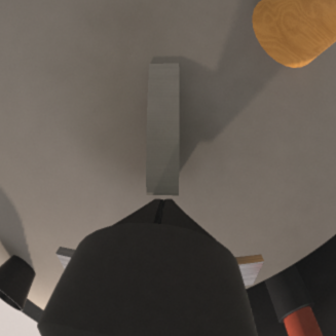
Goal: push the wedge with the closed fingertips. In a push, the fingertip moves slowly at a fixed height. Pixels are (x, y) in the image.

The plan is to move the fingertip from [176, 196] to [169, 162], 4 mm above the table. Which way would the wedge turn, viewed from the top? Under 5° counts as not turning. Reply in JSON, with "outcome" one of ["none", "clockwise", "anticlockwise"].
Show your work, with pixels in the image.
In the image, it goes mostly up.
The center of mass is at [163, 140].
The push's line passes through the center of mass.
Pushing up, through the center of mass, slides it with almost no turn.
Answer: {"outcome": "none"}
